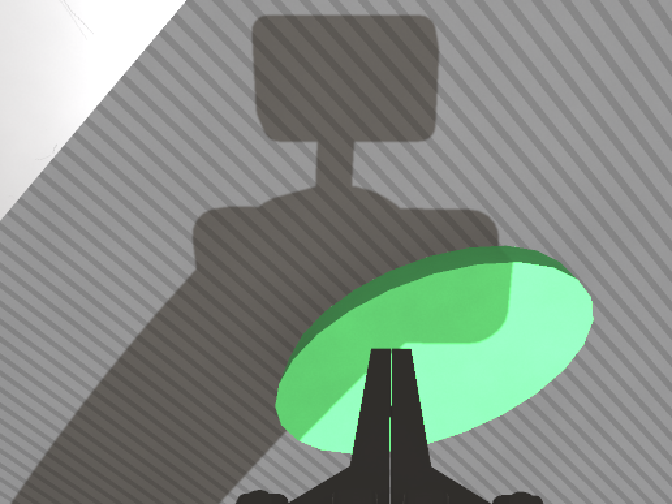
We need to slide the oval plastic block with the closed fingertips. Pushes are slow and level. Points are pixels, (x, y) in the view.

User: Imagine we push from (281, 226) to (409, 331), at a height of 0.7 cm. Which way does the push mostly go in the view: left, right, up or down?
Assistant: right

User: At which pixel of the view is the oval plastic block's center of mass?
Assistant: (427, 351)

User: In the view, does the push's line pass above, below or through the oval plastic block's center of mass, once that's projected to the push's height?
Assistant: Through it

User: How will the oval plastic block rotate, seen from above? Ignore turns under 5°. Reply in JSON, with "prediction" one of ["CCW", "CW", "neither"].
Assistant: {"prediction": "neither"}
